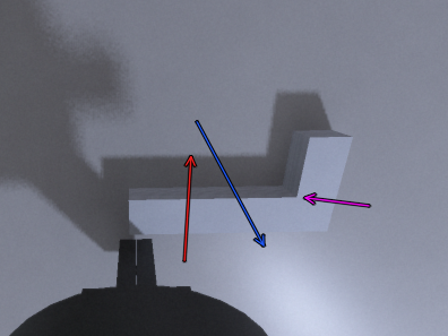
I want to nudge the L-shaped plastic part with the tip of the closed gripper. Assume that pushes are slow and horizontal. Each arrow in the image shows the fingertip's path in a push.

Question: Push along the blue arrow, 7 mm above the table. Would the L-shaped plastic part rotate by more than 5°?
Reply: Yes
